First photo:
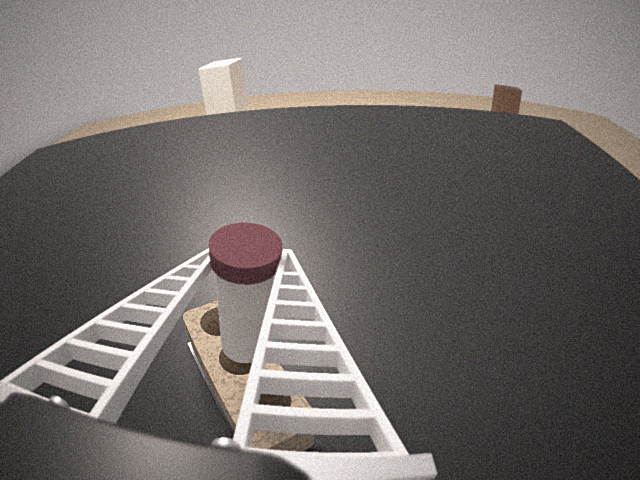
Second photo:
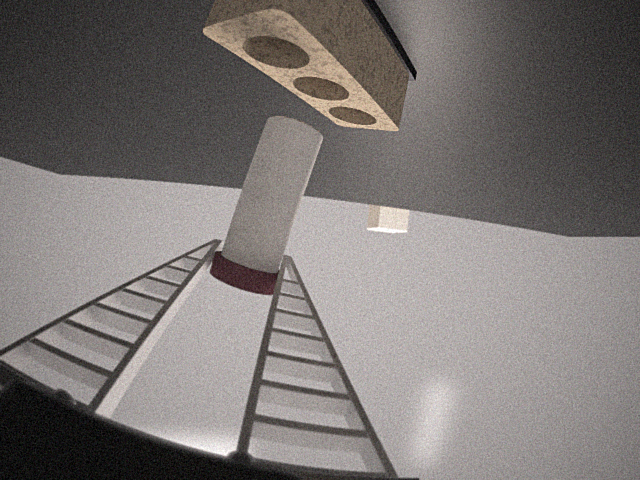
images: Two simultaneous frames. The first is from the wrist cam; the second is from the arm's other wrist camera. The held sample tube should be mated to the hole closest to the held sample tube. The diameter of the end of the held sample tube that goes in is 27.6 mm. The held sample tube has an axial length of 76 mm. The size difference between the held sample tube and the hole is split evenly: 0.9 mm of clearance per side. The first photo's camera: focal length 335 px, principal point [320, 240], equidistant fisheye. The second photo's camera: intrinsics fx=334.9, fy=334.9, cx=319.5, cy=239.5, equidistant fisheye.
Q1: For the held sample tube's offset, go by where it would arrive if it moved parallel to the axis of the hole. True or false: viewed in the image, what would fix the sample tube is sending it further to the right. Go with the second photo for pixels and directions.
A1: True
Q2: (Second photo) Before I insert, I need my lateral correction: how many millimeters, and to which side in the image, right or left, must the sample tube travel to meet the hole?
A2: 7.1 mm, right
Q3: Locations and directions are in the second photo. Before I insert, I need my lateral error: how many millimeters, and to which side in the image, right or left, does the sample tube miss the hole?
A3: 7.1 mm, left
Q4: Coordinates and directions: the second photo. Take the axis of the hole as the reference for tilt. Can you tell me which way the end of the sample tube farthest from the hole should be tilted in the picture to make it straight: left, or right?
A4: Right
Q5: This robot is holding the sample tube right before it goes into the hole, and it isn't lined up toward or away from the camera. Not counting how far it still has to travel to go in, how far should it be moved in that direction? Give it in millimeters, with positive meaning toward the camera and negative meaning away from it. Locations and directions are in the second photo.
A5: -8.2 mm
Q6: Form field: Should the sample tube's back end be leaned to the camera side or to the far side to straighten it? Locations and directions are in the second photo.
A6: The back end should be leaned 2° to the far side.
